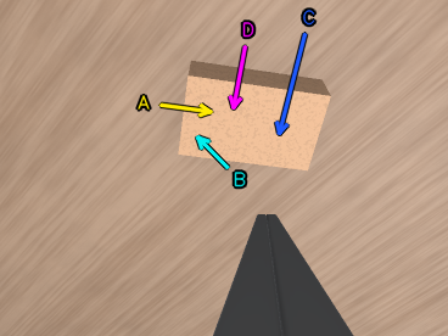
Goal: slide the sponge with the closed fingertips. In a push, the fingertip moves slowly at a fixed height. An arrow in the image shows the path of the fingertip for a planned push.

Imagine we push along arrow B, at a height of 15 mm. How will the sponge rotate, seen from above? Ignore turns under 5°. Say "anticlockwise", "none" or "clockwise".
clockwise
